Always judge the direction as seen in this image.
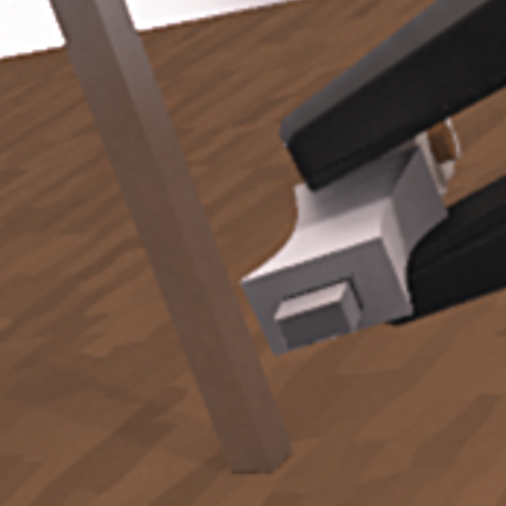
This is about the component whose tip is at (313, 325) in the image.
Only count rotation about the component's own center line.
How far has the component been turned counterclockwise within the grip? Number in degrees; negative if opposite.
-6
